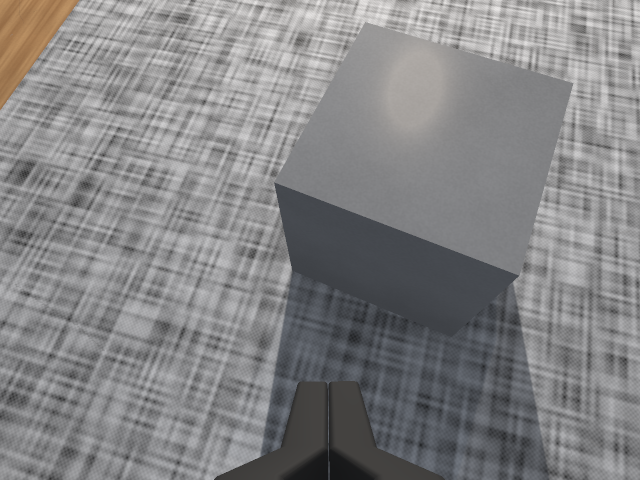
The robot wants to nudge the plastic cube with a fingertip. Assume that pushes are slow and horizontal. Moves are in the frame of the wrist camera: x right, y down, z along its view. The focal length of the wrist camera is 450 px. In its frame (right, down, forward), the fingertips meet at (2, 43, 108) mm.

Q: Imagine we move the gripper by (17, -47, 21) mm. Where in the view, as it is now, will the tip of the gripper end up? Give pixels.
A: (386, 224)

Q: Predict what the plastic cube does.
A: It slides along with almost no turn.

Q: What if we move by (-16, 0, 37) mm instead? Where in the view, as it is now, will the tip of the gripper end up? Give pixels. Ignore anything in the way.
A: (275, 371)

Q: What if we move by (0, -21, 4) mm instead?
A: (328, 326)
